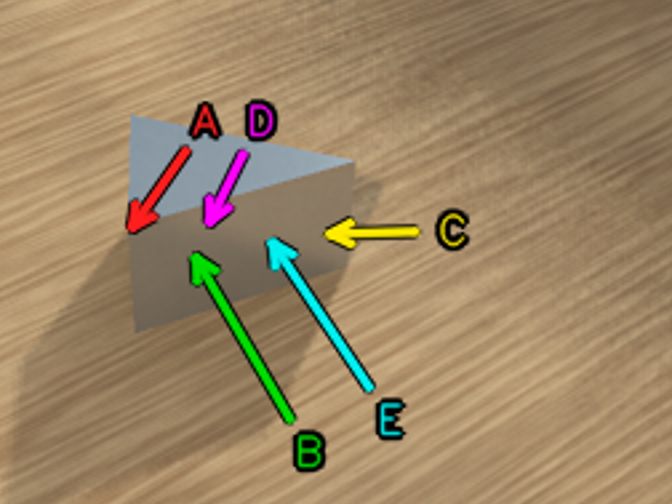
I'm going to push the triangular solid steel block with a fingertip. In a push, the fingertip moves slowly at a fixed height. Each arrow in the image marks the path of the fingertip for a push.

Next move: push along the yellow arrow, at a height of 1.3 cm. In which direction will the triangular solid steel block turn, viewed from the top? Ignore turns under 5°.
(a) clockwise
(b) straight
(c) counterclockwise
b

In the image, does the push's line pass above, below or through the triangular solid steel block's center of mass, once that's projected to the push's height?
Through it

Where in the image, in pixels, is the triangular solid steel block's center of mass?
[205, 219]

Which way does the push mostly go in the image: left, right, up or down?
left

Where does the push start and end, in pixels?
From [415, 231] to [329, 234]
